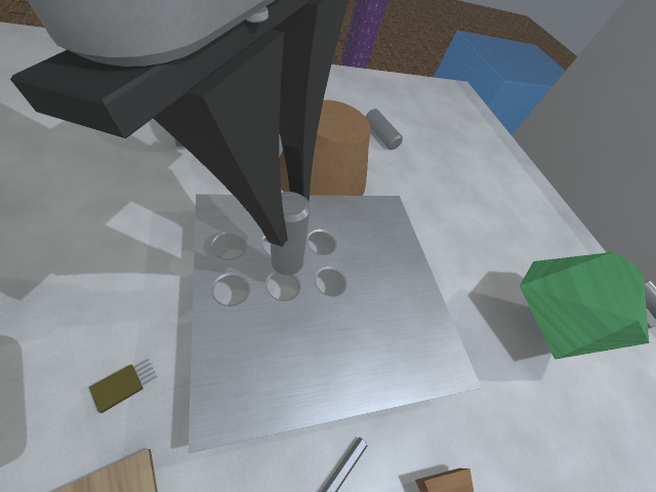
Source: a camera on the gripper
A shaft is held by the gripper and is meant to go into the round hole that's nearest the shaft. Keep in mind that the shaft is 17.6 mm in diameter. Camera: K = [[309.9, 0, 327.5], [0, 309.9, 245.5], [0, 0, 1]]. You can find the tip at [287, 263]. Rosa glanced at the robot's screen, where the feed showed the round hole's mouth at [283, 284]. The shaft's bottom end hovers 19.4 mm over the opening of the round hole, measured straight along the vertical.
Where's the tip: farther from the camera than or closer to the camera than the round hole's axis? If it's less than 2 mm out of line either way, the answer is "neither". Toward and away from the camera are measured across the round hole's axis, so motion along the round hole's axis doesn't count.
Farther
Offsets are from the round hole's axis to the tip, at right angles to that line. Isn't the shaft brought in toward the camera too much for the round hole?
No
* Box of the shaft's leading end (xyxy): [274, 253, 299, 273]
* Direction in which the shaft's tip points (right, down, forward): [-0.13, 0.57, 0.81]
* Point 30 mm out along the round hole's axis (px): [289, 258]
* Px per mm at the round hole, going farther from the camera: 1.5
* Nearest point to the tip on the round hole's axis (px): [287, 268]
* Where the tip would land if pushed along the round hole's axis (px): [283, 279]
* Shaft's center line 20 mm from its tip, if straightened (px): [292, 242]
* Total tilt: 6°
